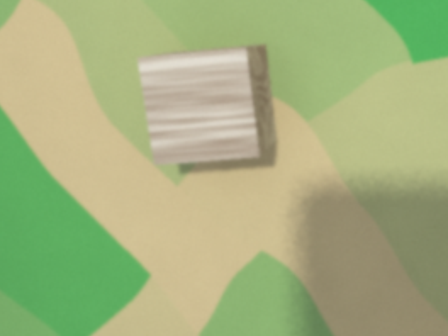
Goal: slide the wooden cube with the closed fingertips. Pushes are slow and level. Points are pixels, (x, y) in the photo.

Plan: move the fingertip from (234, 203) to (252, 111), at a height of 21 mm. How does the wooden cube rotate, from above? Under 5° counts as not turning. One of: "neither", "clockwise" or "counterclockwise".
counterclockwise
